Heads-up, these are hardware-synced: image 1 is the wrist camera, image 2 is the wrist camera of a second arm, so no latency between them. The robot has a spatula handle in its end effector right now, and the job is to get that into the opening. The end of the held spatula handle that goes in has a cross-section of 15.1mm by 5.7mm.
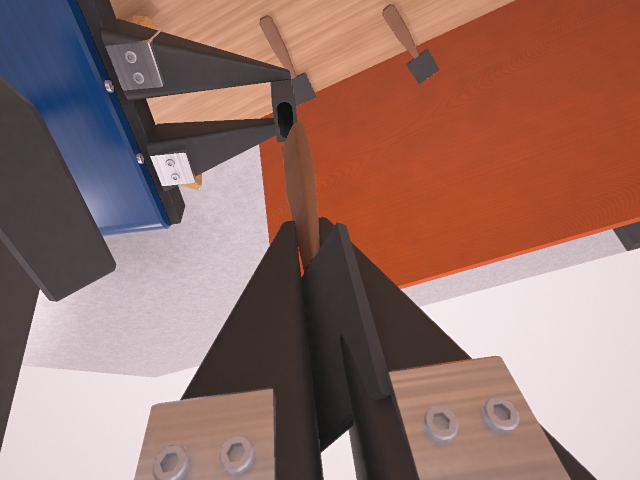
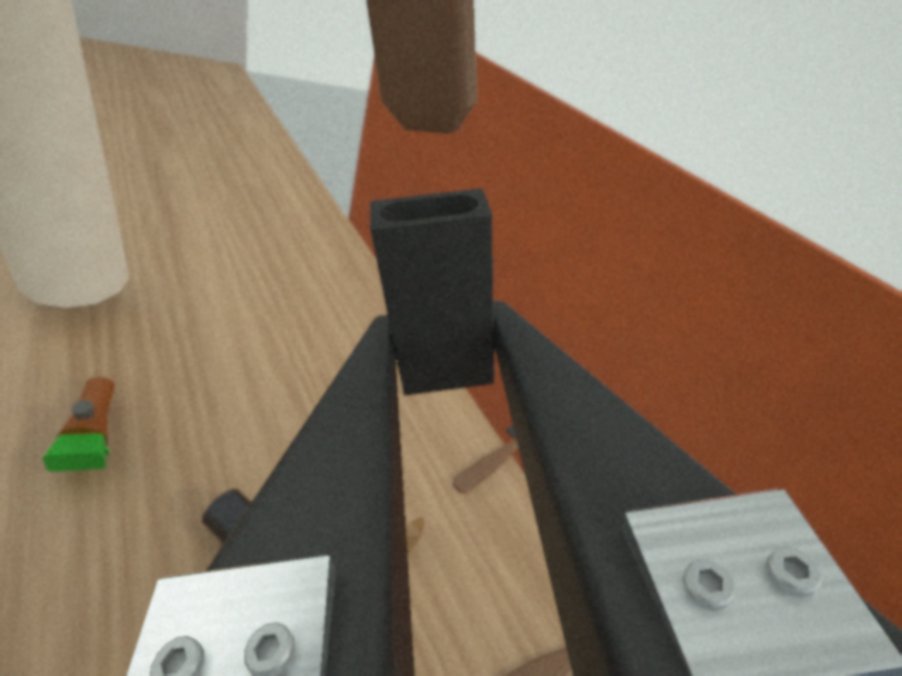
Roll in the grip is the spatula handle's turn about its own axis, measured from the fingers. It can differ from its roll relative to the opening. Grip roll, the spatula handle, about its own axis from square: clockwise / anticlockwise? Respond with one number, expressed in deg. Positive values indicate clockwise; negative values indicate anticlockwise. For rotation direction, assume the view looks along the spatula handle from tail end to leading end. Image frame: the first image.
30
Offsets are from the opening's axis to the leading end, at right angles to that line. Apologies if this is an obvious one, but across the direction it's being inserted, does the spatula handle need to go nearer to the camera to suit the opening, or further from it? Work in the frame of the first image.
nearer
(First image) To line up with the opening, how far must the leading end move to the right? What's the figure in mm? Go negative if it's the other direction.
-2
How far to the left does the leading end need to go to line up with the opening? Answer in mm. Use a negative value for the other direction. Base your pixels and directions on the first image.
2
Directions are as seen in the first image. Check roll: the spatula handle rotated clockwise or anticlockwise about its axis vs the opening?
Clockwise
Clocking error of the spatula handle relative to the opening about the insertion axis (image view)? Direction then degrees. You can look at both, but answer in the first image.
CW 30 deg
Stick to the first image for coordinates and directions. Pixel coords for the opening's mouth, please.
(285, 120)
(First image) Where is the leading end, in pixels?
(293, 134)
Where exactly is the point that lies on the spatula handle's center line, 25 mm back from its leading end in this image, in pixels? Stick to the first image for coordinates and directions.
(297, 163)
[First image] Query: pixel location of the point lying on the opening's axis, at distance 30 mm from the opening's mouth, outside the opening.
(289, 151)
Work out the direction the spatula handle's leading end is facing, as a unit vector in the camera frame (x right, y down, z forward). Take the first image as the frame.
[-0.12, -0.65, 0.75]
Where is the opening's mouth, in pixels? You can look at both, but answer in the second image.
(429, 207)
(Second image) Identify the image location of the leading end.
(430, 128)
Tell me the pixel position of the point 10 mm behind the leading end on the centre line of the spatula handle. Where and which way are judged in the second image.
(423, 54)
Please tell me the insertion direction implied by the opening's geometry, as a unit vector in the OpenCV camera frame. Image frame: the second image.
[0.07, 0.74, 0.66]
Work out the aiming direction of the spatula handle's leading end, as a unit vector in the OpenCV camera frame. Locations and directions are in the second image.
[0.07, 0.74, 0.66]
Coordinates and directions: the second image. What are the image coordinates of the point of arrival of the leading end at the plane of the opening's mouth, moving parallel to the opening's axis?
(437, 200)
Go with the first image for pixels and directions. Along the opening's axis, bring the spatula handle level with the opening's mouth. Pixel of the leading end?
(291, 123)
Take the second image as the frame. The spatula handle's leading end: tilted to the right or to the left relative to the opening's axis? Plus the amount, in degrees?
0 deg
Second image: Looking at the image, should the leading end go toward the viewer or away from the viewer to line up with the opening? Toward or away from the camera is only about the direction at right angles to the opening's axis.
Toward
